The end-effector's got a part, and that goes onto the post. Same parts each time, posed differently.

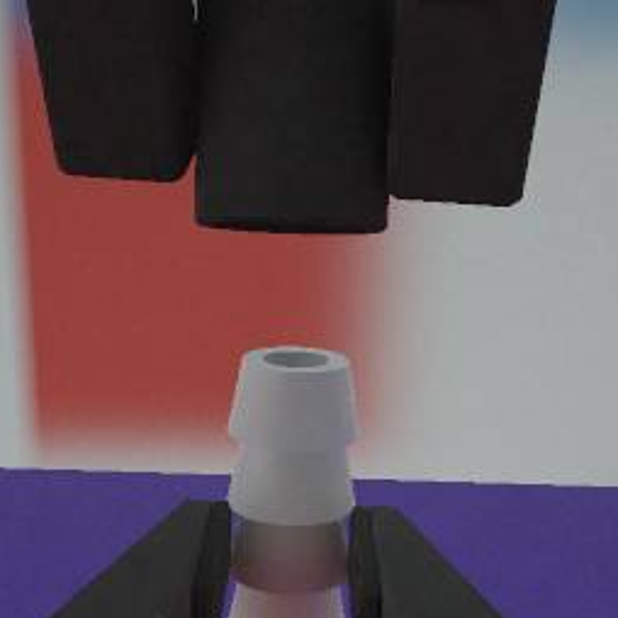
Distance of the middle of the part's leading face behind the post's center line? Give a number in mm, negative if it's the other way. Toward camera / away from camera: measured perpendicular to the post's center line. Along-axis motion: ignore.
-4.9
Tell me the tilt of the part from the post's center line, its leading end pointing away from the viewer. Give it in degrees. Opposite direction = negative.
-10
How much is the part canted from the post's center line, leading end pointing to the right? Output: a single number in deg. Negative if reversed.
0
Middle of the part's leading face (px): x=291, y=228
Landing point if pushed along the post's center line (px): x=286, y=372

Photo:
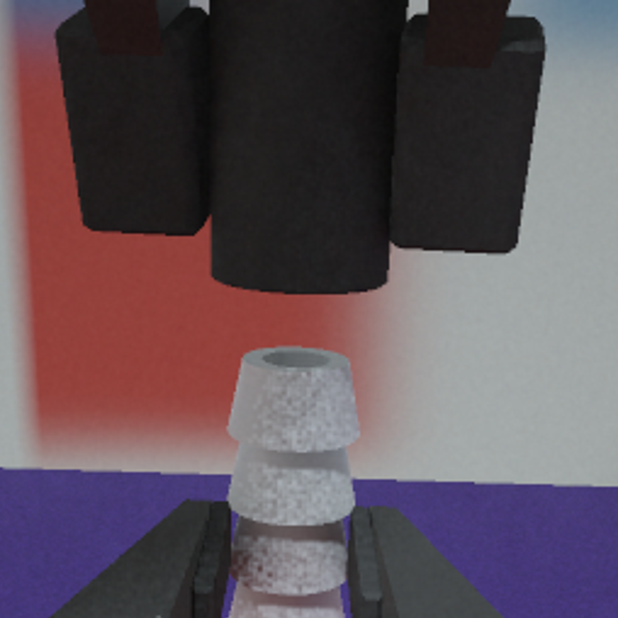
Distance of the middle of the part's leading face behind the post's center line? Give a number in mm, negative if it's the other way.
0.0
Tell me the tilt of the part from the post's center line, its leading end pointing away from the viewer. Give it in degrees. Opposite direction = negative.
0
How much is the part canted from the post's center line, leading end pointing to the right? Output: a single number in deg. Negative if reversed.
0
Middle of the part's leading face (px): x=299, y=279
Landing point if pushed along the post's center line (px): x=296, y=359

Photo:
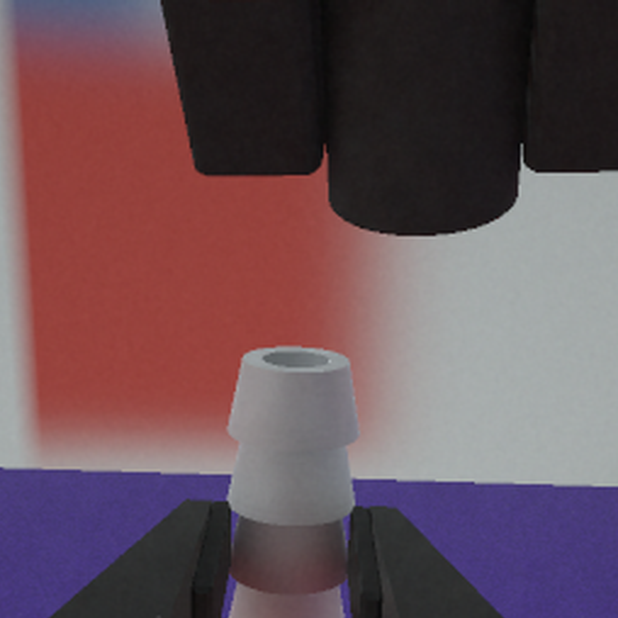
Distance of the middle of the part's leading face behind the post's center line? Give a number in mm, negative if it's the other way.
-0.8
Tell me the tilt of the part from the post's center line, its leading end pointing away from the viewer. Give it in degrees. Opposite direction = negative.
17
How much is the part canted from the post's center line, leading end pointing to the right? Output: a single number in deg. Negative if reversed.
5
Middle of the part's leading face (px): x=422, y=198
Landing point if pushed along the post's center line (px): x=407, y=367
